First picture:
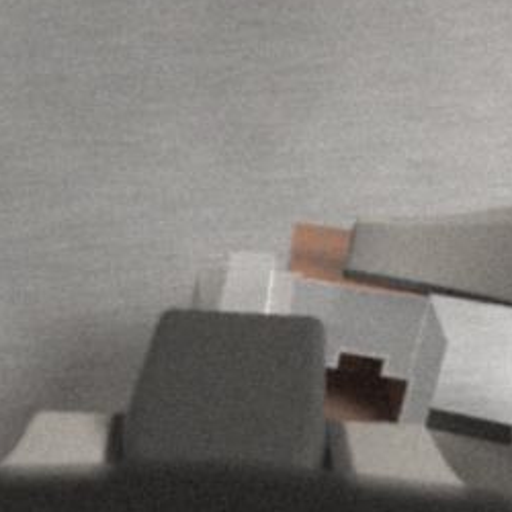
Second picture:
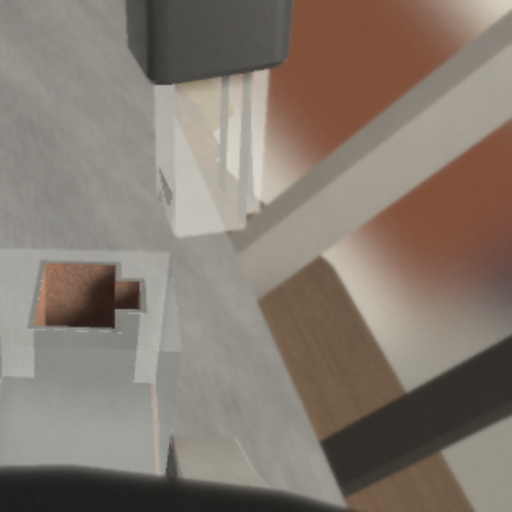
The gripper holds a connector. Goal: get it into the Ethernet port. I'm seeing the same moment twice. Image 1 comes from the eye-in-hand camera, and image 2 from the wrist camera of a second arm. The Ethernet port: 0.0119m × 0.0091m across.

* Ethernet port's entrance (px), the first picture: (352, 397)
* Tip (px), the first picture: (249, 295)
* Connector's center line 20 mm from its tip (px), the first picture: (234, 384)
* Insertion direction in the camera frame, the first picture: [0.19, -0.41, 0.89]
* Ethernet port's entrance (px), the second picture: (77, 293)
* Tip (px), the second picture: (198, 211)
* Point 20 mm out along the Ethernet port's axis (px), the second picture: (84, 60)
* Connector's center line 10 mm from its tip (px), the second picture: (199, 113)
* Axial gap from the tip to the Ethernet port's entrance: 2.1 mm
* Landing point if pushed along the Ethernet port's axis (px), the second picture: (195, 230)
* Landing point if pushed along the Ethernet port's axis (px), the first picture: (250, 289)
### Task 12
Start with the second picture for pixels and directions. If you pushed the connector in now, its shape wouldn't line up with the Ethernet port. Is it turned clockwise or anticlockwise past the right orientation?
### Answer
It's turned anticlockwise past it.
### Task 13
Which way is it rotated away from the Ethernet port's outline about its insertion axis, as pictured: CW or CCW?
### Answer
CCW
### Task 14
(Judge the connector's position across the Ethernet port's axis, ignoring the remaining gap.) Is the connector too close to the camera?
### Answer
No.
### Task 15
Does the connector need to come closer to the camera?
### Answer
Yes.
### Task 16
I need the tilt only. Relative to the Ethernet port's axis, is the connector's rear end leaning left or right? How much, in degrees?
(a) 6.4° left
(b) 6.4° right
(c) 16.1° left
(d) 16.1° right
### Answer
a
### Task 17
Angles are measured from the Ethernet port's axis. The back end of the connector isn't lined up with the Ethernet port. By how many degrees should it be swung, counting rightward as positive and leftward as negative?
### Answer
+6.4°
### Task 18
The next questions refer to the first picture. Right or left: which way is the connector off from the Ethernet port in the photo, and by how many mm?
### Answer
Left, 12.1 mm
